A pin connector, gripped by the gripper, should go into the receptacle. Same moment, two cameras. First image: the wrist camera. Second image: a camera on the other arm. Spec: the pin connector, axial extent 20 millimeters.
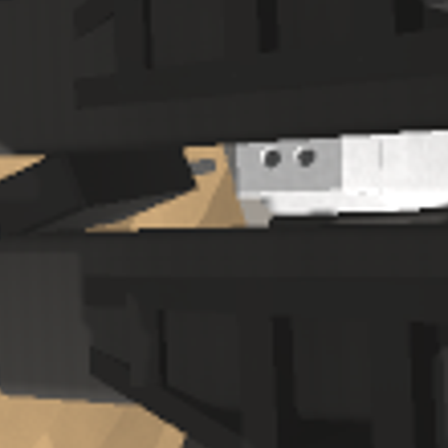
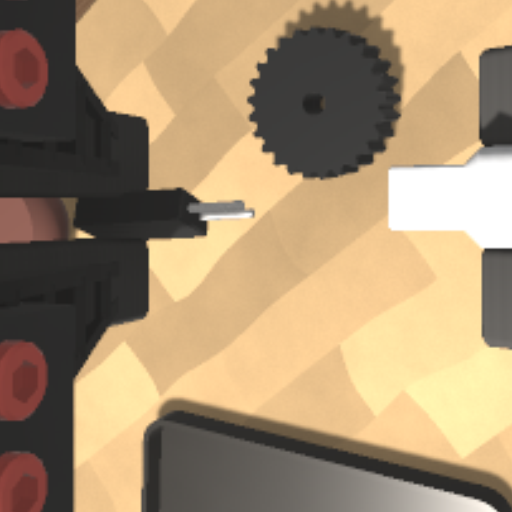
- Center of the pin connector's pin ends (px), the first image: [192, 173]
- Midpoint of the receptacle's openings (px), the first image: [287, 157]
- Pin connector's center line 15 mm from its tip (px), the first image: [77, 191]
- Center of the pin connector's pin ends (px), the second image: [247, 209]
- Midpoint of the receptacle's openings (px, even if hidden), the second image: [399, 198]
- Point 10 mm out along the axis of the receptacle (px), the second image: [303, 199]
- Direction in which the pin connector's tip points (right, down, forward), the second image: [0.91, -0.07, -0.41]
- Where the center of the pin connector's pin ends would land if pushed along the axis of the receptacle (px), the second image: [399, 208]
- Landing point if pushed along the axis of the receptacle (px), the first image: [288, 170]

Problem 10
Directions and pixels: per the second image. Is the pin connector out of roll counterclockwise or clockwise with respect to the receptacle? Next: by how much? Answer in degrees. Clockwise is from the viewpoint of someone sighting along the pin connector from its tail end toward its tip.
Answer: 20.1 degrees counterclockwise

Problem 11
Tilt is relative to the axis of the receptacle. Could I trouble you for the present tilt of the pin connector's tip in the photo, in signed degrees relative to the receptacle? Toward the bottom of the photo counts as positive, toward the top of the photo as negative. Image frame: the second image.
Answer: -3.3°

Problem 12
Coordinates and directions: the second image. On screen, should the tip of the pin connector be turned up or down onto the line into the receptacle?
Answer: down

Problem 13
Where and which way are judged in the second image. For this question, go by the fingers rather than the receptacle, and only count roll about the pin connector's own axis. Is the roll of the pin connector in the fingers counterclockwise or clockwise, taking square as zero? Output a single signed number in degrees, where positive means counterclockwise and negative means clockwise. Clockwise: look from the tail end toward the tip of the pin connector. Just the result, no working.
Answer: 19.5

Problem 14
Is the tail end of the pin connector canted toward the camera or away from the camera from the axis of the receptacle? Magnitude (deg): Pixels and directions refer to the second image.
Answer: 0.9 degrees away

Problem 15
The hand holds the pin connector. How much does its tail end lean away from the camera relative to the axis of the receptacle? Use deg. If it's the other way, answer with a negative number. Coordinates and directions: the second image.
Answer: 0.9

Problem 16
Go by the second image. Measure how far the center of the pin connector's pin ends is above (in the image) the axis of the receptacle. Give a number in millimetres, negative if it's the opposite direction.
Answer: -1

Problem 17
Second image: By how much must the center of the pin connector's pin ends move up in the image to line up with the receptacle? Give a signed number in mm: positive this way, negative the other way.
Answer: 1

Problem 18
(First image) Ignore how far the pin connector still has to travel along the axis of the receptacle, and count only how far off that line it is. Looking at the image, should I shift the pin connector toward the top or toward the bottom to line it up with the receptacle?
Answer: Shift it toward the top of the image.

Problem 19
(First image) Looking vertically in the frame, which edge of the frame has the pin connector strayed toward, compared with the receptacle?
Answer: The bottom edge
